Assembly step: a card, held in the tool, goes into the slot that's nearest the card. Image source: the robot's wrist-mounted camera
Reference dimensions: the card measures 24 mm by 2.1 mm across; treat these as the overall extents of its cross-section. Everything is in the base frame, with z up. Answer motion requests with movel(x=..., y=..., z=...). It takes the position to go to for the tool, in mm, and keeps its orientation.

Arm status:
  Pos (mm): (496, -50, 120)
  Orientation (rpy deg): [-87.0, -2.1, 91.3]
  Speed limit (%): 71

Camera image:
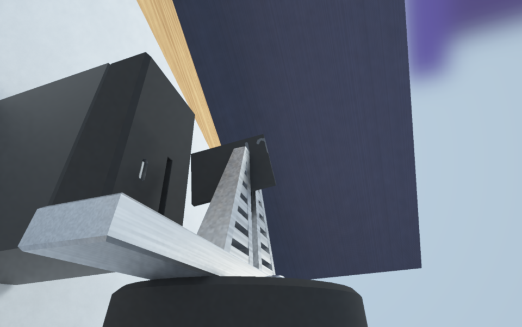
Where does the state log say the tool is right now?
(496, -50, 120)

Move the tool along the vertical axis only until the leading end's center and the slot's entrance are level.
movel(x=496, y=-50, z=110)

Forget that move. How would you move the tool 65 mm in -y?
movel(x=496, y=-115, z=120)
